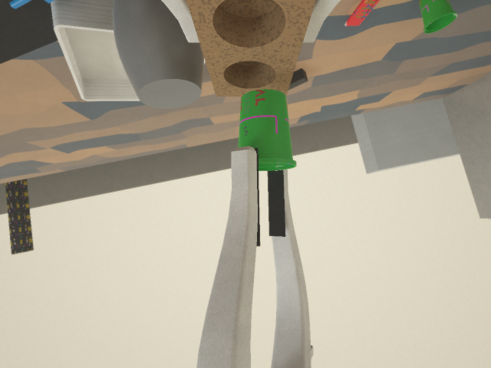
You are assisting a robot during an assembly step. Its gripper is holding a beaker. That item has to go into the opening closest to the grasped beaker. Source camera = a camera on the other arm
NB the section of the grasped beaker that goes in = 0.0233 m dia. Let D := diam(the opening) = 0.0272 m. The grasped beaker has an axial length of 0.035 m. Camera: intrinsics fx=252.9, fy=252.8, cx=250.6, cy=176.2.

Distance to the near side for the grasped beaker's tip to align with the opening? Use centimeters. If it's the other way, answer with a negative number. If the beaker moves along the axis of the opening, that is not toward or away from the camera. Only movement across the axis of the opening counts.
0.04
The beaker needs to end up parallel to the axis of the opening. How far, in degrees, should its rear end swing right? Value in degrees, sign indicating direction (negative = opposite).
-1.0
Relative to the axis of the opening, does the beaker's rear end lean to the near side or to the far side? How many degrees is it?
Far side, 1.8°
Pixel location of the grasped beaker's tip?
x=263, y=99
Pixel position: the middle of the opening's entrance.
x=249, y=76
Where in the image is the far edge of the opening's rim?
x=250, y=88
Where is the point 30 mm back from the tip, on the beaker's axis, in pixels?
x=264, y=156
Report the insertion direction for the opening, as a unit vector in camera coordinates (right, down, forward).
[0.00, -0.99, 0.13]
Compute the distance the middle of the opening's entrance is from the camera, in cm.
14.1 cm
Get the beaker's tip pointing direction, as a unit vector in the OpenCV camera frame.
[-0.02, -0.99, 0.10]
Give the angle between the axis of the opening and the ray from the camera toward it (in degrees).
60.7°
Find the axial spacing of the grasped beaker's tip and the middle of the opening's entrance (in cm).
1.25 cm
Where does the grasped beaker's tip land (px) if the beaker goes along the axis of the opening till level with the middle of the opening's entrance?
x=263, y=76
